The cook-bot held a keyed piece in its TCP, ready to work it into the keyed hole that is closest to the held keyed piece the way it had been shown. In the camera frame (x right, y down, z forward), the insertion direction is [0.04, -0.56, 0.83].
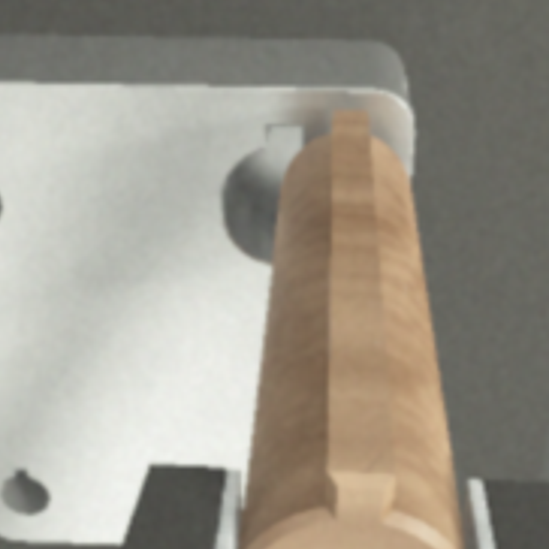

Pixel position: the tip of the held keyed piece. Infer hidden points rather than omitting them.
(345, 192)
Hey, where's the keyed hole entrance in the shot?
(283, 208)
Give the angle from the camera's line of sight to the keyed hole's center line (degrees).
23 deg
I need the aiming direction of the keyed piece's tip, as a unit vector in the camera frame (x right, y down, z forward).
[0.04, -0.56, 0.83]
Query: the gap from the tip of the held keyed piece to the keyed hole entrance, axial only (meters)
0.0060 m
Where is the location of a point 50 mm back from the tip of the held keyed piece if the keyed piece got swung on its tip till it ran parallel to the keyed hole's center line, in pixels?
(346, 305)
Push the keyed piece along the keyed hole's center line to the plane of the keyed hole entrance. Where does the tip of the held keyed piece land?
(345, 181)
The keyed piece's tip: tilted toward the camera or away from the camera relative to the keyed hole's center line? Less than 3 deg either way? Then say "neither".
neither
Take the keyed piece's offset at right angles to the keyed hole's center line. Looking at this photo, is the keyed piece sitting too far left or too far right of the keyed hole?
It's sitting too far right.
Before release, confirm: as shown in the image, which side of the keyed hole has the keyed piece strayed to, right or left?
Right
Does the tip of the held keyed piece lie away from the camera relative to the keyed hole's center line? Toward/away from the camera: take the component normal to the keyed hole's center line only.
no
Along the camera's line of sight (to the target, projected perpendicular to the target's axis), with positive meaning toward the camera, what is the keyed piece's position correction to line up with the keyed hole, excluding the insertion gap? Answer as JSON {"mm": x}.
{"mm": -6.9}
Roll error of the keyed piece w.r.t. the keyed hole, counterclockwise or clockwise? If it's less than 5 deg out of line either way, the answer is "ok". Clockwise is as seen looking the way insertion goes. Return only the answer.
ok
